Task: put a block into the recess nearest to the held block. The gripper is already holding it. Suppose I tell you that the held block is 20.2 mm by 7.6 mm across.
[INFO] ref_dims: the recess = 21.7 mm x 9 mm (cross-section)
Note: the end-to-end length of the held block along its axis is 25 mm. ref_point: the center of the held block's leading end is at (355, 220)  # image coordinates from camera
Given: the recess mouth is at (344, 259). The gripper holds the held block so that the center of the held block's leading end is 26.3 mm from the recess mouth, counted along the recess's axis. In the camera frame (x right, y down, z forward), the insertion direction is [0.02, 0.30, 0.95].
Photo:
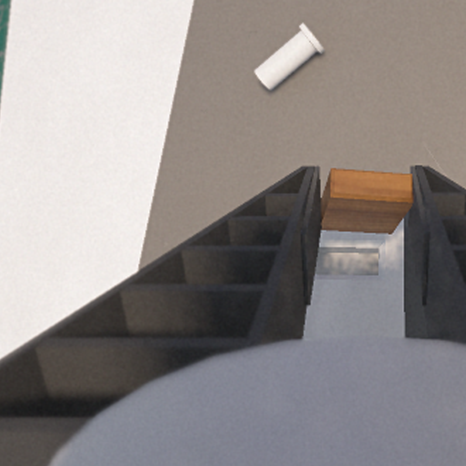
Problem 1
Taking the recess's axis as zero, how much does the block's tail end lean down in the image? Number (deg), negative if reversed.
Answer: -4
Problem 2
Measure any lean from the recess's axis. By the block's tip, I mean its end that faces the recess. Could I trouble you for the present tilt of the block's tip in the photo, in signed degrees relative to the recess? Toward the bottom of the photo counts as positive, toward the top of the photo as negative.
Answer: +4°
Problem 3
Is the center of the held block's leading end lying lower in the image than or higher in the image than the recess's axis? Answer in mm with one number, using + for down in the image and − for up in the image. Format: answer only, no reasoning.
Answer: -4.9
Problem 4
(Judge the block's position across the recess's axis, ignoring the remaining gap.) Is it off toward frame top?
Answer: Yes
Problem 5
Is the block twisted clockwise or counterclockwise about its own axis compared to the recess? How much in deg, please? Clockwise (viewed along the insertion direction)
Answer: counterclockwise, 1°
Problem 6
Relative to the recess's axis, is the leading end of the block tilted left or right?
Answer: left
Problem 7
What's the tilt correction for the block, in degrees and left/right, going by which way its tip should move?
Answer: 11° right
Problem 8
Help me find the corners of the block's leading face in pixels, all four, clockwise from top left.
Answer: (322, 208), (387, 212), (388, 232), (321, 228)
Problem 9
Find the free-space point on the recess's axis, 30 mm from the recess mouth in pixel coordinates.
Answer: (340, 233)
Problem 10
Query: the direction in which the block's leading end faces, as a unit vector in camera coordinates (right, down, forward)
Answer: [-0.18, 0.36, 0.92]
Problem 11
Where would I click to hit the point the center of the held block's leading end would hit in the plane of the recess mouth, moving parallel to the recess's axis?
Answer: (356, 244)
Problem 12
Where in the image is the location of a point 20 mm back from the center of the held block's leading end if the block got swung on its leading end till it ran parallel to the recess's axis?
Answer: (353, 196)
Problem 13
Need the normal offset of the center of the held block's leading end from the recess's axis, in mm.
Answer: 6.2 mm
